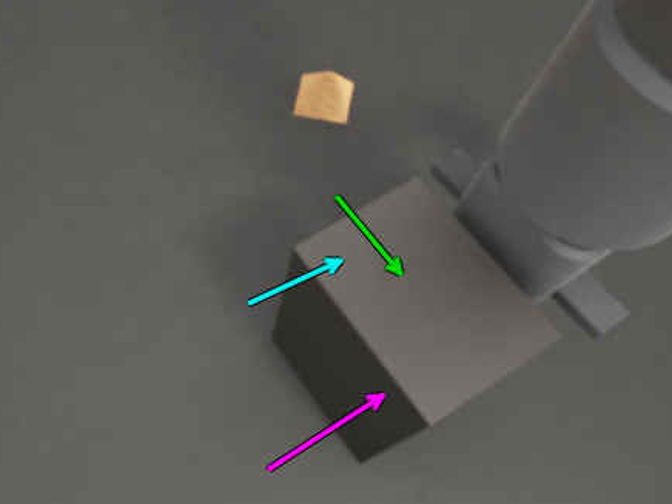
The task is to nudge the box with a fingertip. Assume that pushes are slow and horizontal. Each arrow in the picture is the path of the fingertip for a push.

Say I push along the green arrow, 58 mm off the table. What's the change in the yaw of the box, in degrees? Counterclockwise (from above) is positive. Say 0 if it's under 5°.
-16
